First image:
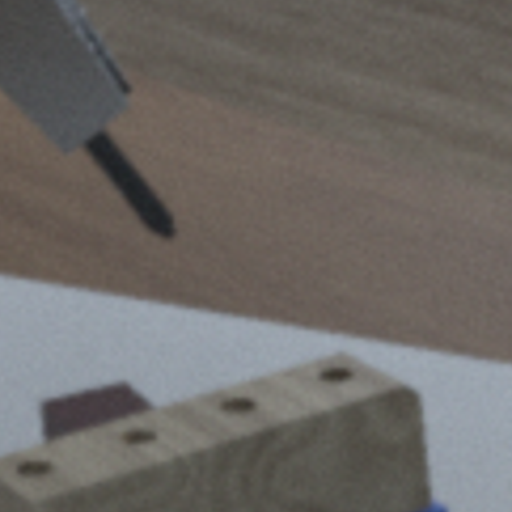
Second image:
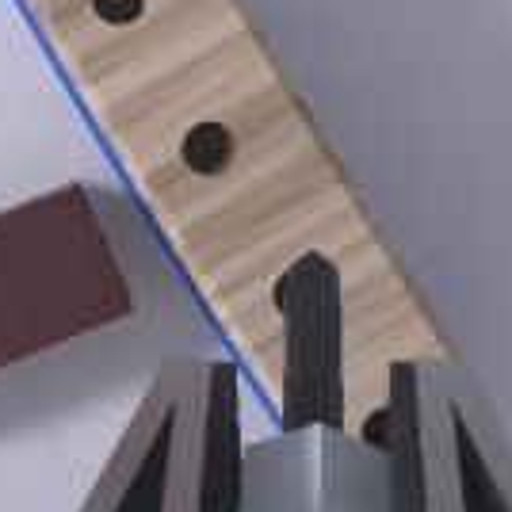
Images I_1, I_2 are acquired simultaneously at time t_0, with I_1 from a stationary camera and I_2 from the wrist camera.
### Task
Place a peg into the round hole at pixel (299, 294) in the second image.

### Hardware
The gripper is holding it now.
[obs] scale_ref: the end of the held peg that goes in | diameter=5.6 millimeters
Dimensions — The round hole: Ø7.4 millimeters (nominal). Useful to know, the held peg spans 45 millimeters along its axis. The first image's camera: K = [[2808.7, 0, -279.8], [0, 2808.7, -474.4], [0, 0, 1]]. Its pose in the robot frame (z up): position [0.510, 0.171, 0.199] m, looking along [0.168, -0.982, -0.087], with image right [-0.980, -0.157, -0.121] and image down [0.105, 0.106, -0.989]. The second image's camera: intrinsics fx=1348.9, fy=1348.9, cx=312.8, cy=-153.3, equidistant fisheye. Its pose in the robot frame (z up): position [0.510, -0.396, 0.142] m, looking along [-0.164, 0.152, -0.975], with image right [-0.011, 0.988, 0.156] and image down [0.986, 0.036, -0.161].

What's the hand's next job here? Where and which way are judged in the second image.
Tilt the peg's rear end 7° right and 33° up in the image, pivoting on its leading end. Move the peg 4.2 mm right and 10.7 mm down in the image. Then guide it straight in.

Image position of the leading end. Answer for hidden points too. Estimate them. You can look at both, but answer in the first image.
[172, 237]

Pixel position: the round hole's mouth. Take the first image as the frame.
[138, 436]

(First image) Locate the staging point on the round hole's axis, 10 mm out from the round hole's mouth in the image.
[133, 387]

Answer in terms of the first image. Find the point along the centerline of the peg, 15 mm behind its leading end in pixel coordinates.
[123, 176]

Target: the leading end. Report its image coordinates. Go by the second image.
[313, 256]

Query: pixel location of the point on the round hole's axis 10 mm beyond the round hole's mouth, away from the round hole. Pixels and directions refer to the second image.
[311, 307]

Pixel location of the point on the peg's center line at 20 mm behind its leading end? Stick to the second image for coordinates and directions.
[313, 392]

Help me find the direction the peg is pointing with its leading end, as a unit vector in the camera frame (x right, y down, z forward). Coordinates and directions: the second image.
[0.00, -0.40, 0.92]

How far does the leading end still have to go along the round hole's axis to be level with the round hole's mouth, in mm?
38.5 mm

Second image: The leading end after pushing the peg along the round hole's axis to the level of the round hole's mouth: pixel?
[268, 217]

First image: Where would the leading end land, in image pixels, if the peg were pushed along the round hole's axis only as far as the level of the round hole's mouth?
[192, 424]
